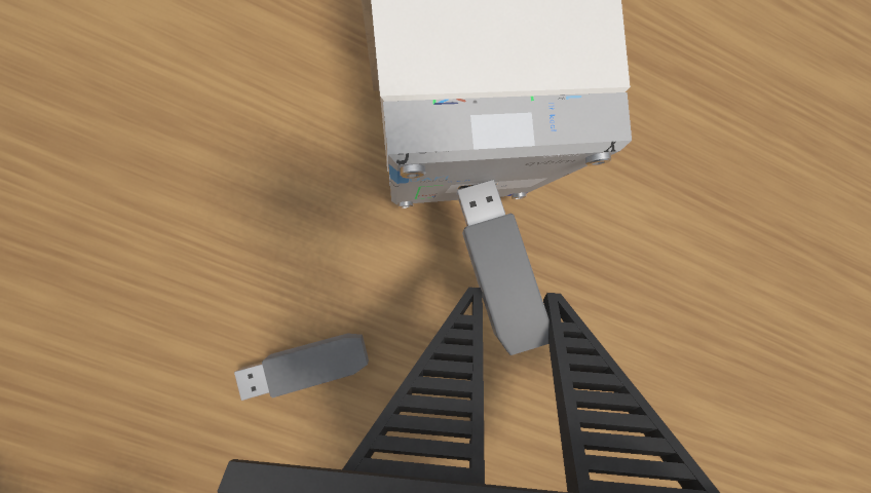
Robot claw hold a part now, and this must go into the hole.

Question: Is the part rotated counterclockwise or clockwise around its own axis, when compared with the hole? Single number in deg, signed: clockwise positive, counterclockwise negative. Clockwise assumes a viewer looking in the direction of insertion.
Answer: -7
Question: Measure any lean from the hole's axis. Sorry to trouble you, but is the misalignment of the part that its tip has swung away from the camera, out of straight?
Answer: Yes
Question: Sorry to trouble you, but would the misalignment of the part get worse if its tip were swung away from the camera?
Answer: Yes
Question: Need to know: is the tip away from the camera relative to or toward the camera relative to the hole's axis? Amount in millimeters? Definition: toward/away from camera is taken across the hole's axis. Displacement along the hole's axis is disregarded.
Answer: toward, 8.0 mm
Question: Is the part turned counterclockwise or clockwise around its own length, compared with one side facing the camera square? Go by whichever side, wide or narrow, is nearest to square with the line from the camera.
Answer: clockwise
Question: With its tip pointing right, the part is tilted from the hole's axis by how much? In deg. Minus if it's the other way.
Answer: -12
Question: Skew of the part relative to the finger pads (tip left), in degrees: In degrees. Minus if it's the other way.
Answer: 21
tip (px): (474, 186)
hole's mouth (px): (477, 185)
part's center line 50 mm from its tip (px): (525, 342)
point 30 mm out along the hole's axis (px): (485, 274)
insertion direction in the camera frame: [-0.09, -1.00, 0.01]
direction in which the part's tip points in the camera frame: [-0.29, -0.95, 0.11]
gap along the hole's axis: 1.5 mm
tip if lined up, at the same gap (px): (477, 190)
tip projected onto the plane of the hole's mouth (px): (474, 181)
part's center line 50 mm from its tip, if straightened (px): (490, 345)
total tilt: 13°
